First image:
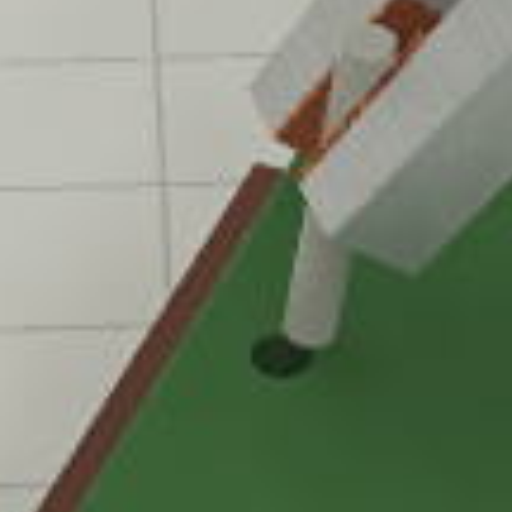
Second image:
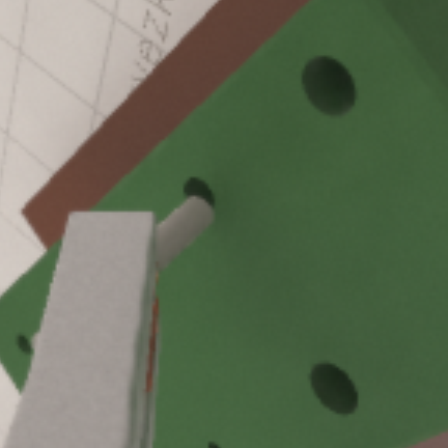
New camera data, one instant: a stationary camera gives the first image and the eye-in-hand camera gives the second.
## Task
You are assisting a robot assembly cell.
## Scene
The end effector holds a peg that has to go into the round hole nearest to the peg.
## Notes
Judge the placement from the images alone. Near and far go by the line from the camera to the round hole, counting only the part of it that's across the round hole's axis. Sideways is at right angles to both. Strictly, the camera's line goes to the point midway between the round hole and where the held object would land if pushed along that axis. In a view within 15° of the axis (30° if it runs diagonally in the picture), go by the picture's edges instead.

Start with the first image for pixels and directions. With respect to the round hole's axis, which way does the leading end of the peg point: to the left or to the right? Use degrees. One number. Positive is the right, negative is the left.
-7
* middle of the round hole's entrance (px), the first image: [281, 355]
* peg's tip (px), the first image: [308, 331]
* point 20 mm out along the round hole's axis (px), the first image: [287, 166]
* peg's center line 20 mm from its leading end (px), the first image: [348, 142]
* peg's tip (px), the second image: [200, 210]
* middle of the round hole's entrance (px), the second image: [199, 195]
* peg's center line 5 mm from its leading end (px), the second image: [178, 230]
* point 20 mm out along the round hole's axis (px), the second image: [88, 266]
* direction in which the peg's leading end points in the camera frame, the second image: [0.53, -0.36, 0.76]
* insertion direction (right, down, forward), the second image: [0.63, -0.29, 0.72]
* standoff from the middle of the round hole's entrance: 2.2 mm
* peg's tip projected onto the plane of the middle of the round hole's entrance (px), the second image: [211, 203]
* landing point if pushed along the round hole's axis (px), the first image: [307, 351]
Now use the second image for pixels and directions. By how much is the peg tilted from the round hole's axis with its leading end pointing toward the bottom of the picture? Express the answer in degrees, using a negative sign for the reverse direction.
-7
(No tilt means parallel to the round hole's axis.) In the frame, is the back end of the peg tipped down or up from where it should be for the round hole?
down
